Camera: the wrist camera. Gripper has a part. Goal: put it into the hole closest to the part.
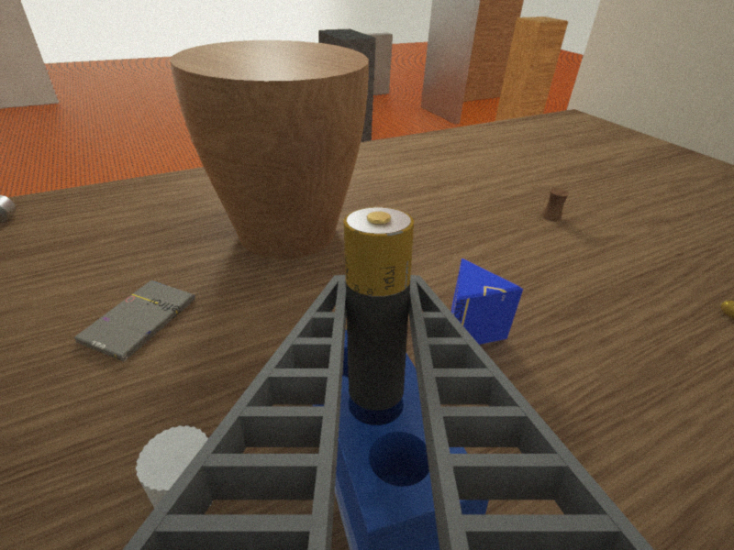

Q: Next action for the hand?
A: It's lined up and straight, so push it straight in.
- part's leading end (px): [376, 389]
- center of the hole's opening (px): [375, 403]
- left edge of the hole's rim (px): [348, 402]
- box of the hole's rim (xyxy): [348, 383, 403, 425]
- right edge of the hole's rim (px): [403, 403]
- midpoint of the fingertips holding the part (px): [376, 284]
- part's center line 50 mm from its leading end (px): [377, 277]
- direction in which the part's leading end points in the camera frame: [0.00, 0.86, 0.51]
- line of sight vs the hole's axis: 43°
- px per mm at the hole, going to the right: 2.6
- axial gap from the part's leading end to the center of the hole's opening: 7 mm
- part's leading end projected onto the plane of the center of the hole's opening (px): [376, 402]
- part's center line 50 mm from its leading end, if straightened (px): [378, 277]
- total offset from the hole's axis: 0 mm
